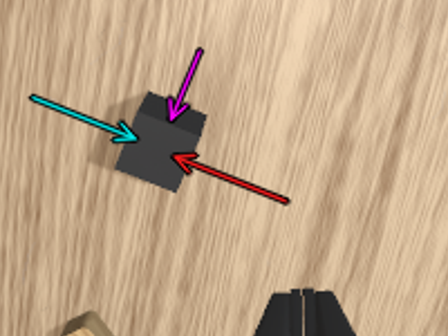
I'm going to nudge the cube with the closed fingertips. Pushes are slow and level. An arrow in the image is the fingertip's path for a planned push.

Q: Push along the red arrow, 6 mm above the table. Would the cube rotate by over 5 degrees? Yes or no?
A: Yes
